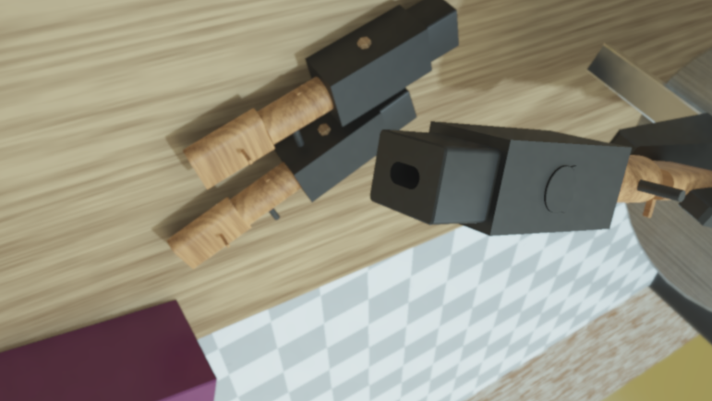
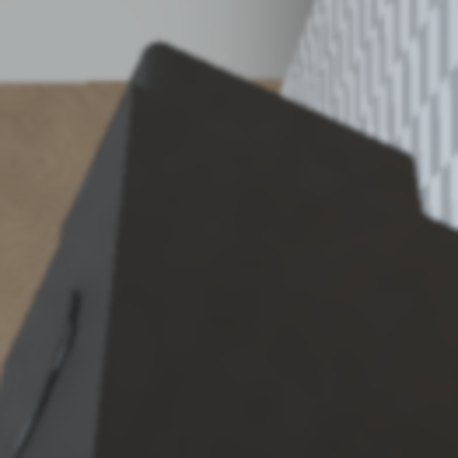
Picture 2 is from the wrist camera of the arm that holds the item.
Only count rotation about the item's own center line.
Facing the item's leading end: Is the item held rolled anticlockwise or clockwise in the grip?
Anticlockwise
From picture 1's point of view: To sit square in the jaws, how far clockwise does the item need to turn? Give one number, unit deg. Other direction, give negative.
25
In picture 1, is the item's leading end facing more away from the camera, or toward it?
Toward
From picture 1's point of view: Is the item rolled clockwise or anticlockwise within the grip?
Anticlockwise
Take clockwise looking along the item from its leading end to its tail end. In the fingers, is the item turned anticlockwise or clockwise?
Anticlockwise
